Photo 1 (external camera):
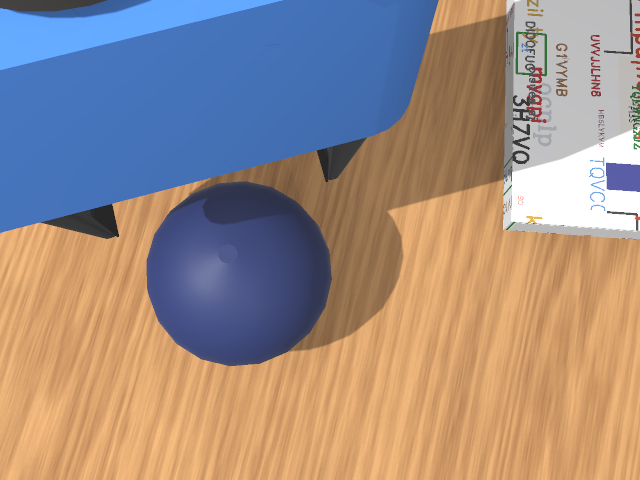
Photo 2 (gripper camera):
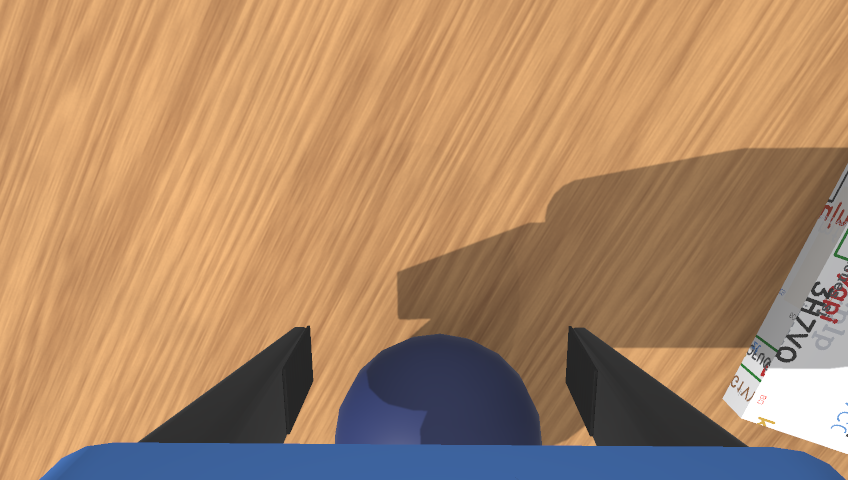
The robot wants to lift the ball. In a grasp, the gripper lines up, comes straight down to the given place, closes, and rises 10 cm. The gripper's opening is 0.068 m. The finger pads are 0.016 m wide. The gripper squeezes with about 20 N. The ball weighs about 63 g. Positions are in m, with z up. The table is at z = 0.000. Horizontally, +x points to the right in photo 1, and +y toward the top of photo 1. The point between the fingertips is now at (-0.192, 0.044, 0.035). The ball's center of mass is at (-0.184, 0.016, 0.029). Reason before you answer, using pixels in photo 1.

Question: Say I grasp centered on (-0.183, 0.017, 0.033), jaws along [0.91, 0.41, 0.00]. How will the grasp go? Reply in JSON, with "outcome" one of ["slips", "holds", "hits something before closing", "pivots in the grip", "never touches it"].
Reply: Open fingertips: (143, 310) and (341, 223)
Their height above the table: 0.033 m
Way in: clear.
The fingers overlap it by 0.025 m from their tips.
Width at the pads: 0.056 m
Once gripped, the pads press on it about 10° from head-on.
Weight: about 63 g
Center of mass: (240, 273), 0.001 m horizontally from the middle of where it's gripped
The pads can hold that.
Answer: {"outcome": "holds"}
